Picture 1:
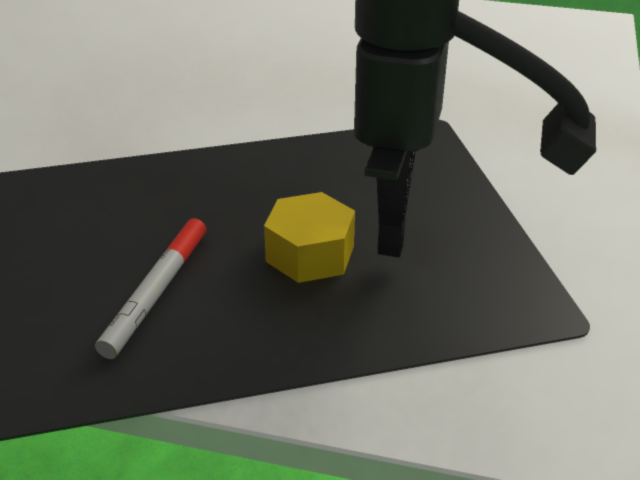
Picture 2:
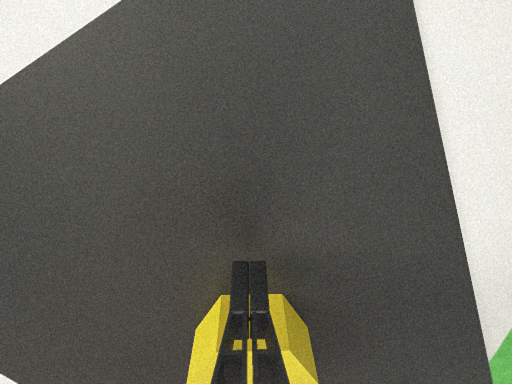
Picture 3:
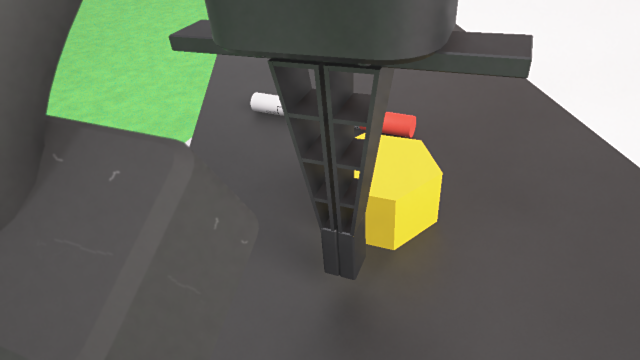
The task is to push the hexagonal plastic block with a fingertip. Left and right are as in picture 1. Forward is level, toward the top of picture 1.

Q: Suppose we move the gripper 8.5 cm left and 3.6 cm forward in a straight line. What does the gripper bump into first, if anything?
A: The hexagonal plastic block
